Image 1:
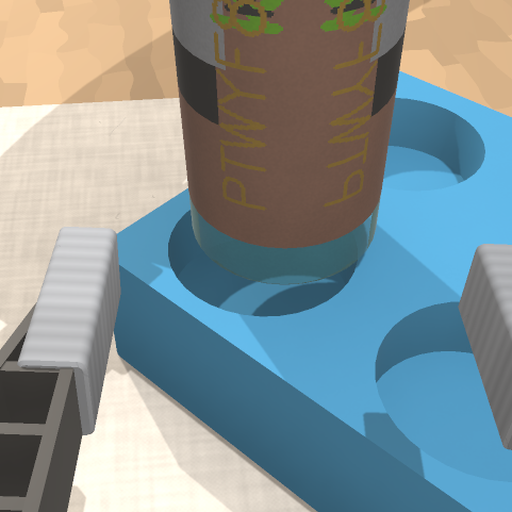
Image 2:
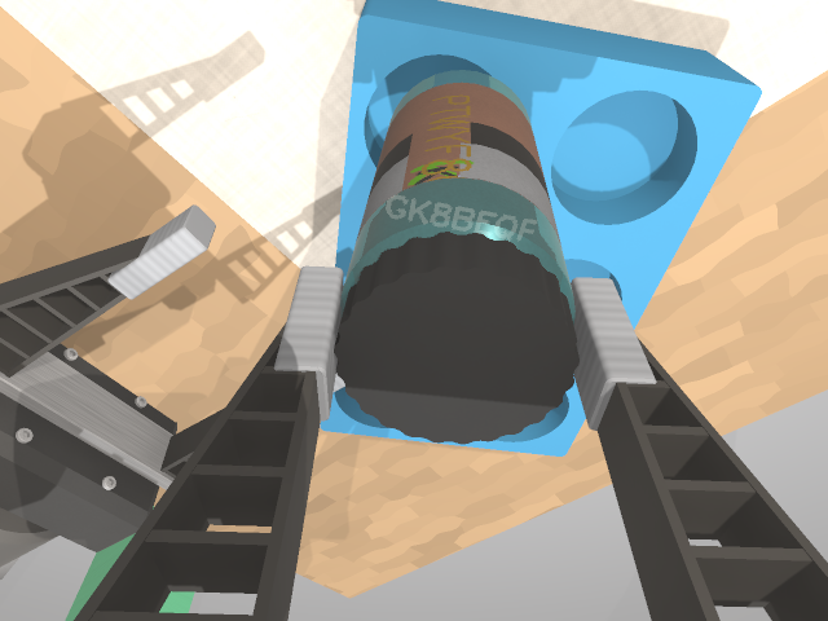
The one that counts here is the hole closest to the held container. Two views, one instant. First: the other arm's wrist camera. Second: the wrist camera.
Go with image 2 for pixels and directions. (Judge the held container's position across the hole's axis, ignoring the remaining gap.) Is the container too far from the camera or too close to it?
Too far from the camera, by 3.1 mm.
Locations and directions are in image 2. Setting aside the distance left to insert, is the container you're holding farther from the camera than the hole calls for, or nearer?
Farther
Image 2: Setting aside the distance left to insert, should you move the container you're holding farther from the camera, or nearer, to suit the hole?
Nearer
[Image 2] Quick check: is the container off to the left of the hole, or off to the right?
It's off to the right.
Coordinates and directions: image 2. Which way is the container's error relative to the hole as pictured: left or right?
Right
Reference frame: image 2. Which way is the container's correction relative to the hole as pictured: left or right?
Left
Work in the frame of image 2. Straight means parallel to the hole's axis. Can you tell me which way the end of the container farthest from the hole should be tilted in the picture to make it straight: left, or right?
Right
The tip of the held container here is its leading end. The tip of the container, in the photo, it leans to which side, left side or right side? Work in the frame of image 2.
right
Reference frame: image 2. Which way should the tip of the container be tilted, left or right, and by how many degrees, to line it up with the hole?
Left, 3.6 degrees
